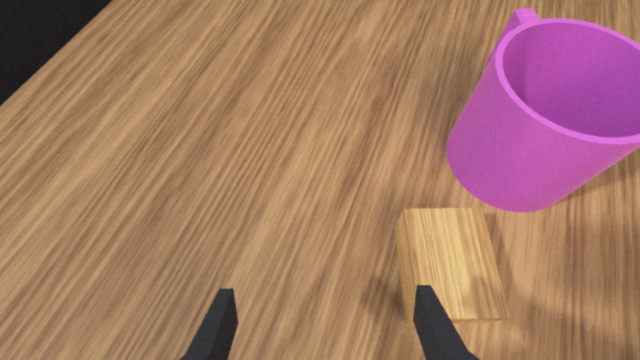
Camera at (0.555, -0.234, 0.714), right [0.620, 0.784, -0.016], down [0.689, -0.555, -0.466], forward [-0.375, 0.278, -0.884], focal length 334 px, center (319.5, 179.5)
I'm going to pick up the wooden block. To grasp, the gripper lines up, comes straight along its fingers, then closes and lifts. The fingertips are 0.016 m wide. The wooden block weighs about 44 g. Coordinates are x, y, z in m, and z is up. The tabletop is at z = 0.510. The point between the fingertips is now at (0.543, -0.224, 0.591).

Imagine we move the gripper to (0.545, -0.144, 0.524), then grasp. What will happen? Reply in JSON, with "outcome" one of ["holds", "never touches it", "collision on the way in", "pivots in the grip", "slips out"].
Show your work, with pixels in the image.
Open fingertips: (381, 234) and (487, 232)
Their height above the table: 0.014 m
Way in: clear.
The fingers overlap it by 0.032 m from their tips.
Width at the pads: 0.043 m
Once gripped, the pads press on it head-on.
Weight: about 44 g
Center of mass: (444, 265)
The pads can hold that.
Answer: {"outcome": "holds"}

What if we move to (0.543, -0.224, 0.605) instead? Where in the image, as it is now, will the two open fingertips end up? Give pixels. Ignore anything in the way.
(224, 299) and (425, 296)
